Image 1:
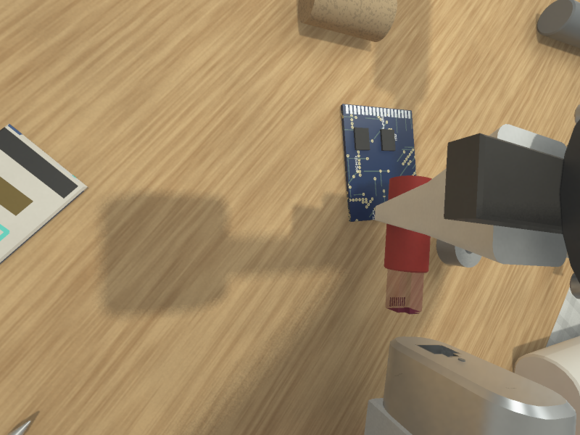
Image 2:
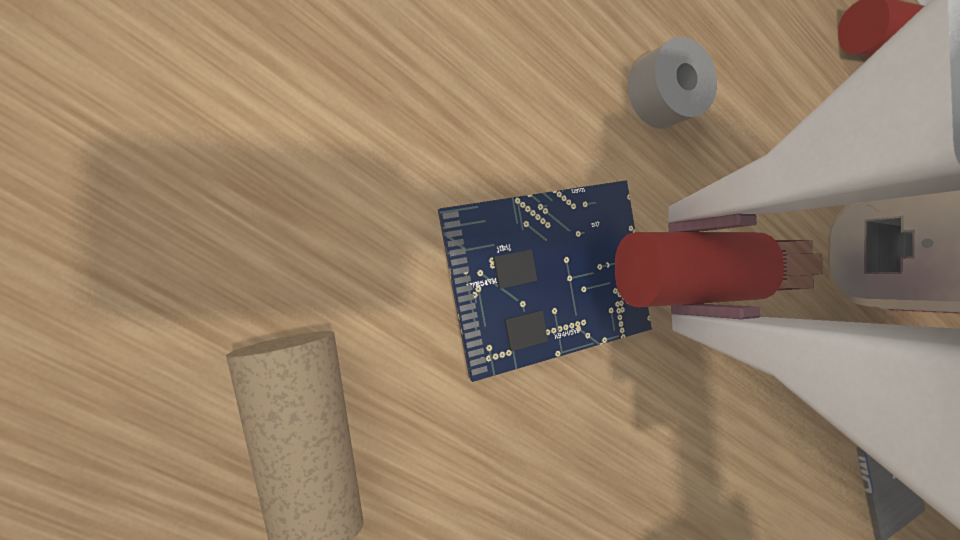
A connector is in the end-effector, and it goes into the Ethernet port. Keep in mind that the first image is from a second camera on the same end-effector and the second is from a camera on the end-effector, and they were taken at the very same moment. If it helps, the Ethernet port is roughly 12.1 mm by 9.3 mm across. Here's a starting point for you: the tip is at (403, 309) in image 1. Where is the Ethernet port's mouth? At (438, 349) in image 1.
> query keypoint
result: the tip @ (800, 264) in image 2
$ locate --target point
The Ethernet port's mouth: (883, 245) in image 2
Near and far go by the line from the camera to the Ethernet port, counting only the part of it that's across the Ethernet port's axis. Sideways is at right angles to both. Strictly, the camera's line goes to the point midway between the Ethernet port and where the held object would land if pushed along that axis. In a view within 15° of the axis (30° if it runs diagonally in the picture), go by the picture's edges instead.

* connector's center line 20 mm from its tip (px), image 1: (406, 256)
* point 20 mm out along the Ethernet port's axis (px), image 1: (444, 290)
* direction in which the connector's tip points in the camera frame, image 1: [-0.08, 1.00, -0.05]
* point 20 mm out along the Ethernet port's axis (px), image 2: (824, 239)
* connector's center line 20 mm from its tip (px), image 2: (741, 266)
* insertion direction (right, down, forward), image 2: [0.93, 0.05, 0.37]
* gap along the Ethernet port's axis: 9.5 mm
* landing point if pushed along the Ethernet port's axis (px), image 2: (826, 266)
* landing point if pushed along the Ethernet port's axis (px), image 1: (400, 335)

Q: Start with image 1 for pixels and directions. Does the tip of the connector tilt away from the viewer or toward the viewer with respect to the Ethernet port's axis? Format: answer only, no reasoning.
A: away

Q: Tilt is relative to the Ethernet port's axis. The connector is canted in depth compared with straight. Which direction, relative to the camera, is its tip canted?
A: Away from the camera

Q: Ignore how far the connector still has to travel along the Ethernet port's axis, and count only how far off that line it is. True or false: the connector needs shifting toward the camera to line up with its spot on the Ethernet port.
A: True

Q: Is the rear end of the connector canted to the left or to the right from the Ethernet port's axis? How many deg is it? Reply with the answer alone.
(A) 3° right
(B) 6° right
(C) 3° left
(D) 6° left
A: C

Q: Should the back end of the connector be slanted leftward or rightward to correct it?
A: It should be slanted rightward.
